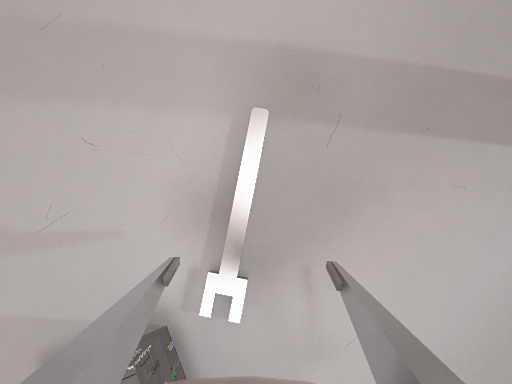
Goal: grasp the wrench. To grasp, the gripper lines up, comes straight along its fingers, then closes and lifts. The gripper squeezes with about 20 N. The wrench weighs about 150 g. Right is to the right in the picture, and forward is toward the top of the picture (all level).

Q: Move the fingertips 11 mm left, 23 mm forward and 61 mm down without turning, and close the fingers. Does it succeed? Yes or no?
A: Yes
